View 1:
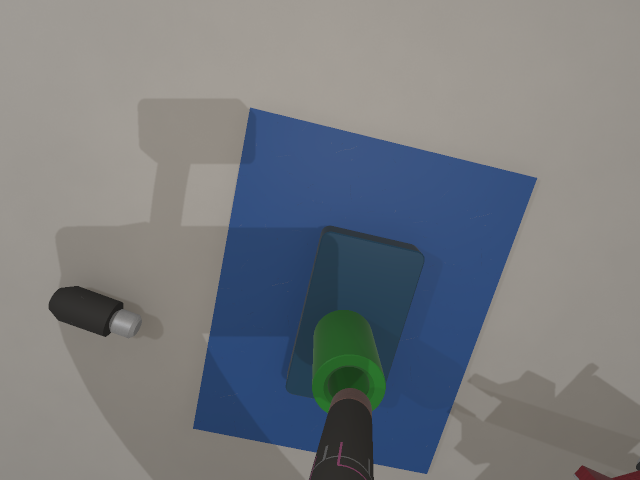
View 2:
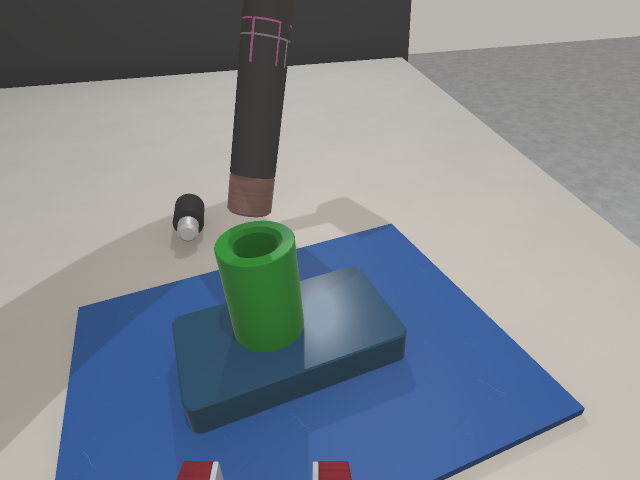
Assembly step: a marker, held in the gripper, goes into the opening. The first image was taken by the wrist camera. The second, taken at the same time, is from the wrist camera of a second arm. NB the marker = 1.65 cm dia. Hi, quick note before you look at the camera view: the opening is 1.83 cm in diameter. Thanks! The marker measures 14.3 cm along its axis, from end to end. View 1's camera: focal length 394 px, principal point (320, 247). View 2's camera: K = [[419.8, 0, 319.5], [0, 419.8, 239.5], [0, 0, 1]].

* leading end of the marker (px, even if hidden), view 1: (351, 408)
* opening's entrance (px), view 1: (349, 388)
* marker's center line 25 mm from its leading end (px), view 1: (347, 433)
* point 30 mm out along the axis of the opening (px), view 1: (354, 438)
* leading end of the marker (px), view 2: (249, 211)
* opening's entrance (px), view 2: (254, 241)
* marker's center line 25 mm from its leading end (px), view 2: (255, 144)
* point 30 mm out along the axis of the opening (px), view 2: (242, 171)
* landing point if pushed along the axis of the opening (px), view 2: (254, 241)
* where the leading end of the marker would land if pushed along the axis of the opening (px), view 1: (348, 388)

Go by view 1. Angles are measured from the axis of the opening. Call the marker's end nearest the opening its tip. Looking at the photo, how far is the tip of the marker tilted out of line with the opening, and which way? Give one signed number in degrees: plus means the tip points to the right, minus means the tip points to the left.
5°

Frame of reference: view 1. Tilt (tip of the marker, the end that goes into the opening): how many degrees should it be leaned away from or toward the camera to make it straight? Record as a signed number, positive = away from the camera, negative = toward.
-19°
